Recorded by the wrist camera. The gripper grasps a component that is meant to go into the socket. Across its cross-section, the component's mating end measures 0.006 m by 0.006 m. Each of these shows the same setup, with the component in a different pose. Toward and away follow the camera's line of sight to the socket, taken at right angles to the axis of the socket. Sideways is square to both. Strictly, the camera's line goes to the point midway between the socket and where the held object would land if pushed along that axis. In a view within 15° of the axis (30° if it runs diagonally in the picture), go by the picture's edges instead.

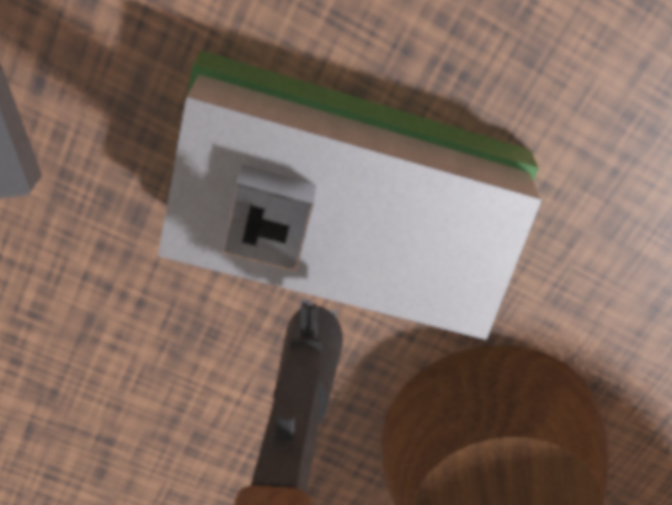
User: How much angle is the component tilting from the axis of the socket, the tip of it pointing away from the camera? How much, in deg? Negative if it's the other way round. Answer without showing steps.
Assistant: 3.6
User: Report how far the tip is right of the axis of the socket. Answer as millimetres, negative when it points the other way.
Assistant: 10.2
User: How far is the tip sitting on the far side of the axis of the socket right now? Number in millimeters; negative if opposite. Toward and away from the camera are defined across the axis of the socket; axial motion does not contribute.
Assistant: 13.5
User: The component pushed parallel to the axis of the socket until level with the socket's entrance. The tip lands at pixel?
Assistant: (319, 314)

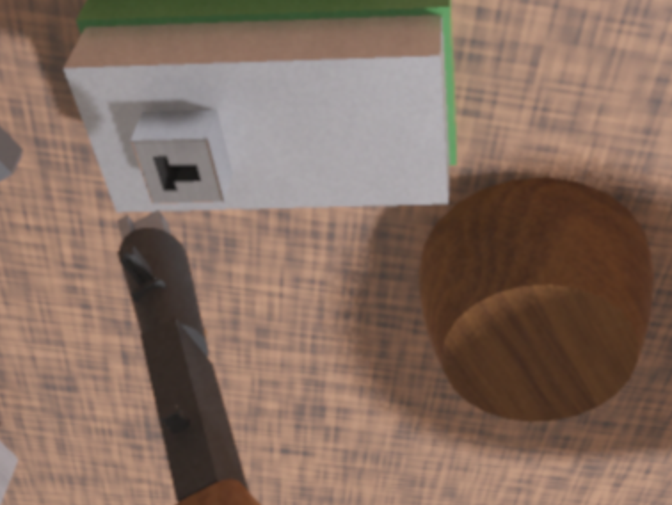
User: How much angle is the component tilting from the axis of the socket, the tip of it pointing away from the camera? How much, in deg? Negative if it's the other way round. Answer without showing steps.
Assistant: 10.8
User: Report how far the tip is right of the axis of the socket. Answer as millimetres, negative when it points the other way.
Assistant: -2.1
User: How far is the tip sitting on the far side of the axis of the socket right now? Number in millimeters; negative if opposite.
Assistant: 1.2
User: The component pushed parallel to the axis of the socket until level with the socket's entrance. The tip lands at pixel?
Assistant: (163, 173)

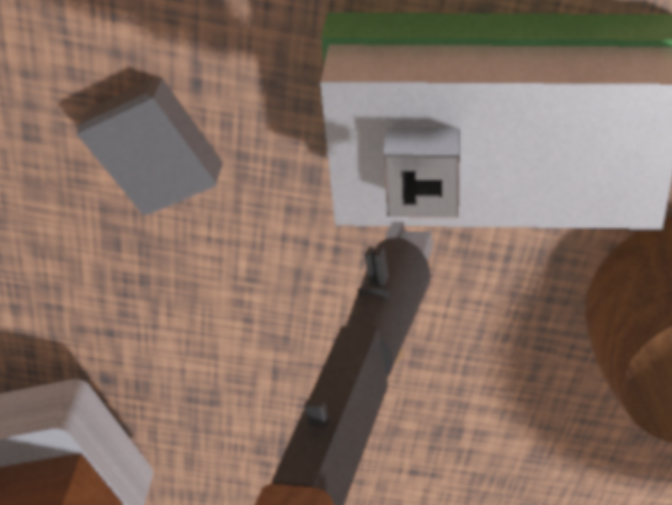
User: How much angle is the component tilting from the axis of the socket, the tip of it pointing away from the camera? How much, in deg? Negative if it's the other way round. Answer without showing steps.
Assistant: 1.8
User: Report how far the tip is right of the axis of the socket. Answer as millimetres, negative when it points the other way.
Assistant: -0.8
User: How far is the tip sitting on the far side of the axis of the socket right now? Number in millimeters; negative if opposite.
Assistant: 1.0
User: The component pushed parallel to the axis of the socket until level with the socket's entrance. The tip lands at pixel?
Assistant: (417, 193)

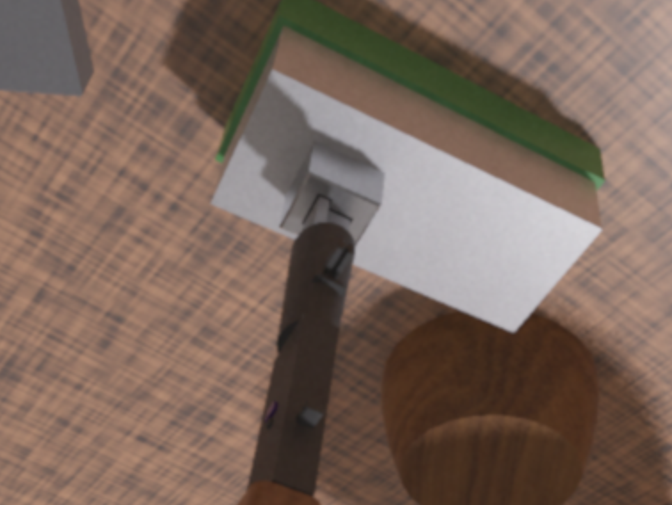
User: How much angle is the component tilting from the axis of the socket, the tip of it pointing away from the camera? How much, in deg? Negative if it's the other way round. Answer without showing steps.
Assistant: 2.4
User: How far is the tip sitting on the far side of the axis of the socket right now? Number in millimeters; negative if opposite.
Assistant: -0.2
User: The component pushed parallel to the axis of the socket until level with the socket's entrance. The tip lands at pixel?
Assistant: (329, 216)

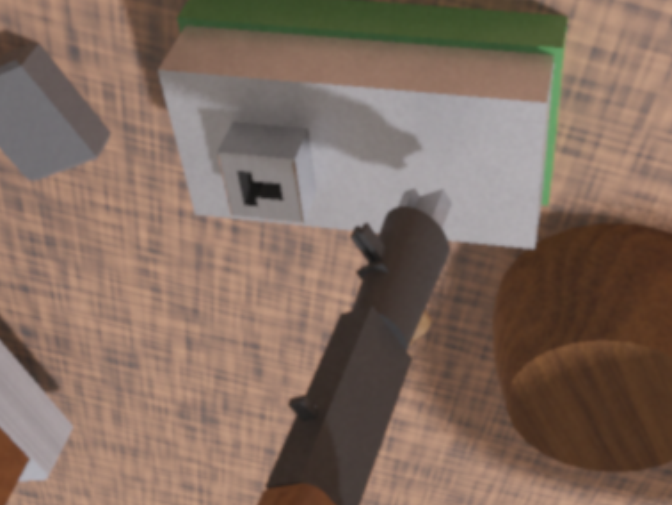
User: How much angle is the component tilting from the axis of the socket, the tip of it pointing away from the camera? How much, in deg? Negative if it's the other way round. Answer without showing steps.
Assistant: -1.7
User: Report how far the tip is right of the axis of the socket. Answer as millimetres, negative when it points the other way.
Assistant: 24.6
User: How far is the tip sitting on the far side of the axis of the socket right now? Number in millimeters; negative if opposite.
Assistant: -10.7
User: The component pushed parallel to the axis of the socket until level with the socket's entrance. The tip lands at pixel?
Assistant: (431, 198)
